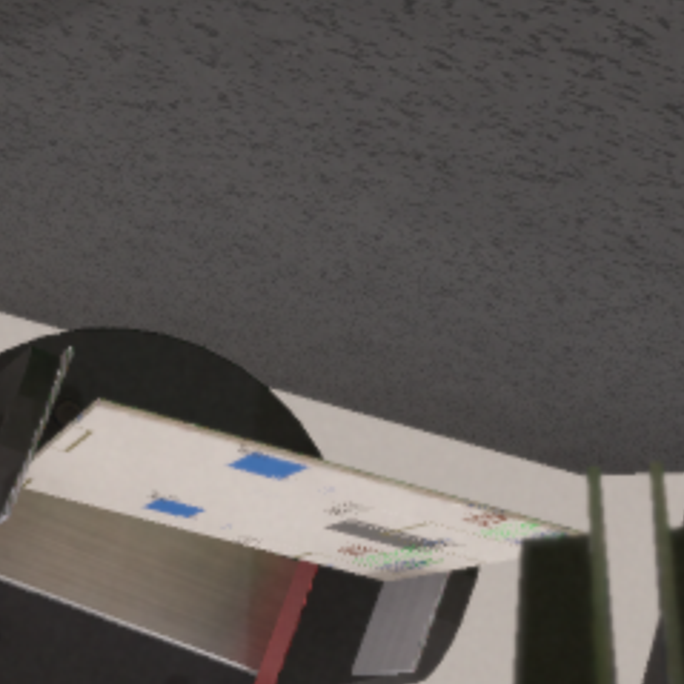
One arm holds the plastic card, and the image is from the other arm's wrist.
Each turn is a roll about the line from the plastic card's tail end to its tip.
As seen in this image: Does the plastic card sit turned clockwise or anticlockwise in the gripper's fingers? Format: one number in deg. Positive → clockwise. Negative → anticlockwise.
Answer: -7
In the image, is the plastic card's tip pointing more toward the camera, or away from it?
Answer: Toward
